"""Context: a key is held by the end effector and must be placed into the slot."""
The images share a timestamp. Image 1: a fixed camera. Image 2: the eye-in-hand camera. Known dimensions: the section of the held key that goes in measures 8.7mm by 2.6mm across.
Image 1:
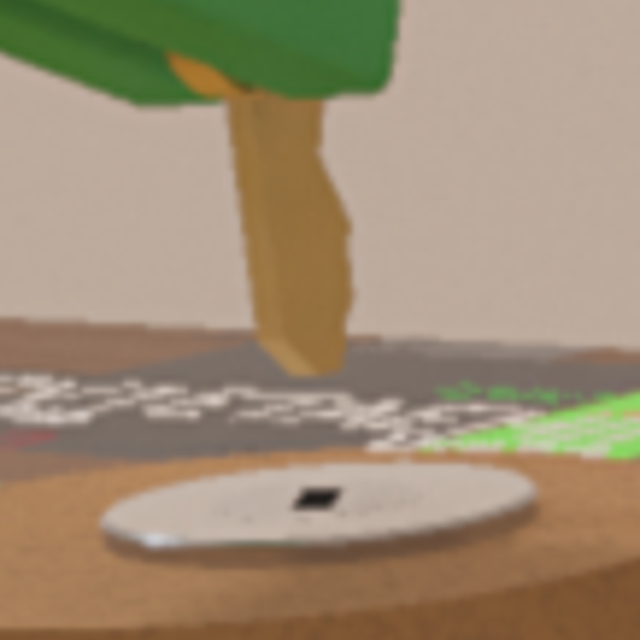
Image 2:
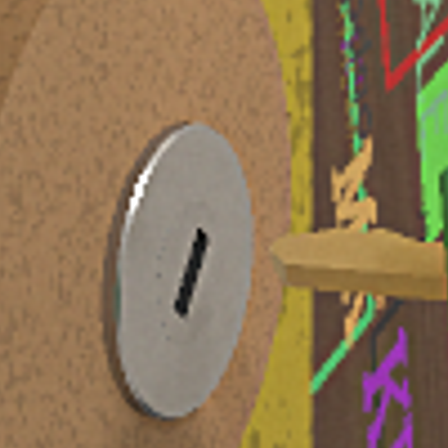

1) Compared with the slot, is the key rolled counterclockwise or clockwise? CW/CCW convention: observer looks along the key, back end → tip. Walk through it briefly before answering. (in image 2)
Across its tip, its midline runs from (275, 241) to (279, 264)
Matched to the slot, that would run from (272, 246) to (282, 258)
So it's rolled about 37° clockwise
Answer: clockwise

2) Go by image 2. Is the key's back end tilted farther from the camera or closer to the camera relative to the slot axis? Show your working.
If it were straight, the key would be seen about 67° from end-on
It's seen about 64° from end-on
Its back end leans 67 - 64 = 3° closer to the camera, so its tip points farther from the camera
Answer: closer

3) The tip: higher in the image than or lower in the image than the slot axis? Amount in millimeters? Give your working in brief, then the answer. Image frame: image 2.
Tip at (277, 252), slot at (191, 273)
Gap along the axis ≈ 8.3 mm
Pushed straight in, it lands at (202, 243)
Its miss has a component of 30.4 px up in the image
Scale that way ≈ 9.93 px/mm
Offset = 30.4 / 9.93 = 3.1 mm
Answer: higher, 3.1 mm

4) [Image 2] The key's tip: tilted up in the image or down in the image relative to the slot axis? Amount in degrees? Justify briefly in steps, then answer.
Tip at (277, 252)
10 mm back along its center line: (370, 260)
If it were straight, that would be at (371, 263)
The difference has a component of 2.8 px up in the image
At about 10.27 px/mm, that's 2.8 / 10.27 = 0.3 mm
Its back end leans asin(0.3 / 10) = 2° that way, so its tip points down in the image
Answer: down, 2°

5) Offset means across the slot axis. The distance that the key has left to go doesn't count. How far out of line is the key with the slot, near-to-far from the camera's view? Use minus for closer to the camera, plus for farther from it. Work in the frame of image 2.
+1.7 mm

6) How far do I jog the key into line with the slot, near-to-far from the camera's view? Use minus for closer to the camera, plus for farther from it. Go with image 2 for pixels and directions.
-1.7 mm
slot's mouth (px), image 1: (317, 499)
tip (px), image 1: (317, 373)
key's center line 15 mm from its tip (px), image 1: (289, 159)
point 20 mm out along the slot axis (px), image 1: (292, 211)
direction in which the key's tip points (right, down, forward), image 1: [0.14, 0.99, 0.04]
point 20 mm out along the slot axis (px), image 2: (378, 295)
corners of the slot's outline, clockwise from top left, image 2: (198, 225), (209, 239), (184, 320), (172, 308)
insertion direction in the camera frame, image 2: [-0.93, -0.03, 0.38]
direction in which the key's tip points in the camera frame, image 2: [-0.91, 0.01, 0.41]
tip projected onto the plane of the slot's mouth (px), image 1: (327, 490)
